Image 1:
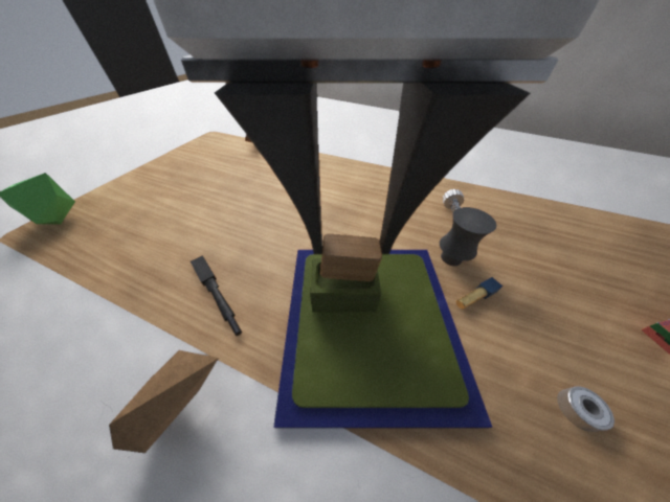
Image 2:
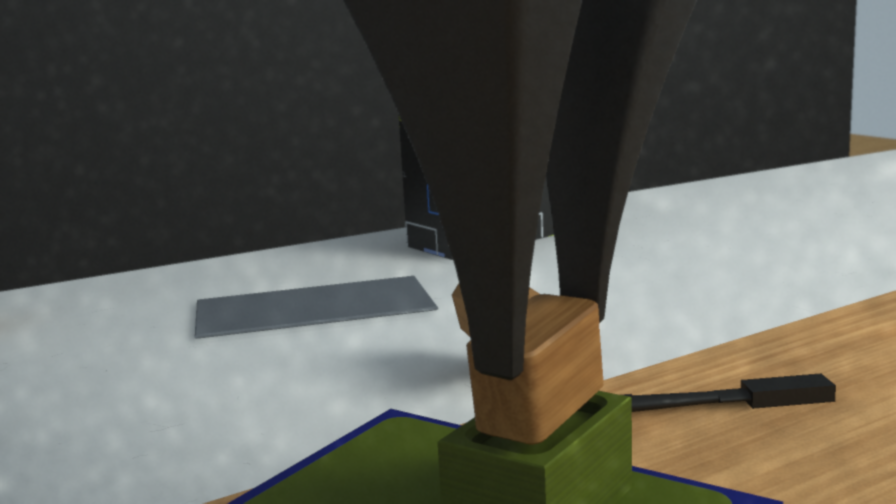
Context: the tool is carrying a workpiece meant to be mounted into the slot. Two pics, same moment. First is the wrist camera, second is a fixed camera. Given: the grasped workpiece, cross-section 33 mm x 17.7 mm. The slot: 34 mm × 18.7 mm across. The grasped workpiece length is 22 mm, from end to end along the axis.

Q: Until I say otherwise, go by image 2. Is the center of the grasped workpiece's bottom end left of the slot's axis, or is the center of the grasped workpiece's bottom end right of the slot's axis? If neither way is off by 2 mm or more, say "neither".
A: neither
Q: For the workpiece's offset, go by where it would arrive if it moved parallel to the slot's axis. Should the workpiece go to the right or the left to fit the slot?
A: It should go to the left.
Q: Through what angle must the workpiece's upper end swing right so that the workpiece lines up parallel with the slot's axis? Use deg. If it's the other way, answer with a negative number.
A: 3
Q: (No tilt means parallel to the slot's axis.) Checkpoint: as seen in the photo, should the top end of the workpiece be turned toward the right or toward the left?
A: right
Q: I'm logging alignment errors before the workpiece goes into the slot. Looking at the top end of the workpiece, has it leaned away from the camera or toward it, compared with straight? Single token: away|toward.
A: toward
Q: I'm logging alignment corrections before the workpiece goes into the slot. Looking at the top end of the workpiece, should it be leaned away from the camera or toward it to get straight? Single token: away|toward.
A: away
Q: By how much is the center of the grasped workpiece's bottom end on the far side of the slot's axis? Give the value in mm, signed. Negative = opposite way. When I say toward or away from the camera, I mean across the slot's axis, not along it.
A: -2
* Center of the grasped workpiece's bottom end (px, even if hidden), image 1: (347, 268)
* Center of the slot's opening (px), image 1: (344, 274)
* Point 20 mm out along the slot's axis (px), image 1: (346, 253)
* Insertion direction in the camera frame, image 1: [0.00, 0.66, 0.75]
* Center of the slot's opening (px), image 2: (538, 417)
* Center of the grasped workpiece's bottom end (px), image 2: (541, 407)
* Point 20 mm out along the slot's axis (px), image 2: (535, 336)
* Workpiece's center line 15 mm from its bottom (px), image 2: (536, 348)
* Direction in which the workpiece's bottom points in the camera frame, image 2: [0.12, 0.94, 0.31]
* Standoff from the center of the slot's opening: 3 mm
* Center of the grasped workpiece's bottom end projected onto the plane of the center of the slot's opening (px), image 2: (542, 421)
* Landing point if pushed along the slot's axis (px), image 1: (346, 271)
